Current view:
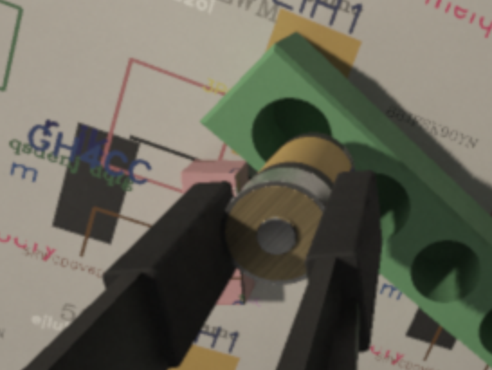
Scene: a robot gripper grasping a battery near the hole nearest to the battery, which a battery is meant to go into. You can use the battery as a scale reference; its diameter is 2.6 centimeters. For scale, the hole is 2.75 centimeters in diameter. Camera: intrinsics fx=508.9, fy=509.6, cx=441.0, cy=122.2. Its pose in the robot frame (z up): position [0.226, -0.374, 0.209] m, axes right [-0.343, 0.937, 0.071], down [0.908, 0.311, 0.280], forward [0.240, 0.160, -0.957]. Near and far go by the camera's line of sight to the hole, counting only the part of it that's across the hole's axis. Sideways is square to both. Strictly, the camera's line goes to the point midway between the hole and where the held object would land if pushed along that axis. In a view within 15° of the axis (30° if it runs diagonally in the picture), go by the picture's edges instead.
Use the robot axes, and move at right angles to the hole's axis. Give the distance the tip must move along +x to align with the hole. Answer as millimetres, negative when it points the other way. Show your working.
Move right ≈ -12.3 mm, along [0.19, 0.98, 0.00]
Move to the far side ≈ -1.9 mm, along [0.98, -0.19, 0.00]
x: -12.3 × 0.19 + -1.9 × 0.98 = -4.2 mm
Final answer: -4.2
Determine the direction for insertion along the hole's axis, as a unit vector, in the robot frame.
[0.00, 0.00, -1.00]
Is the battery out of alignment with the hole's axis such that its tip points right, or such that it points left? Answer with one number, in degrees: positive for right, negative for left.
3
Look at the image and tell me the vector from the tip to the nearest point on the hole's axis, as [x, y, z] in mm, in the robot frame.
[-4.2, -11.7, 0.0]
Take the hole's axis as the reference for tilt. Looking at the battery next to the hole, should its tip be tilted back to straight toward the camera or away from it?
Its tip should be tilted back toward the camera.
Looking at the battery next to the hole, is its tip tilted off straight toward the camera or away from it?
Its tip is tilted off away from the camera.
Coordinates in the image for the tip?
x=315, y=171
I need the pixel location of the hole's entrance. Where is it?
x=292, y=136
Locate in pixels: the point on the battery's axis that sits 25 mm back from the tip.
x=299, y=197
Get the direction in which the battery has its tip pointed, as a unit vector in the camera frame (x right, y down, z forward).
[-0.07, -0.20, 0.98]
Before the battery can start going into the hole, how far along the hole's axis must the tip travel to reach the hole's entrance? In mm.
13.3 mm
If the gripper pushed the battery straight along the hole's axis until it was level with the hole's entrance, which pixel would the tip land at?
x=321, y=157
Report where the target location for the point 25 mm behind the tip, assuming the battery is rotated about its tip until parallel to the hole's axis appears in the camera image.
x=300, y=204
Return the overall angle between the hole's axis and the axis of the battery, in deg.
5
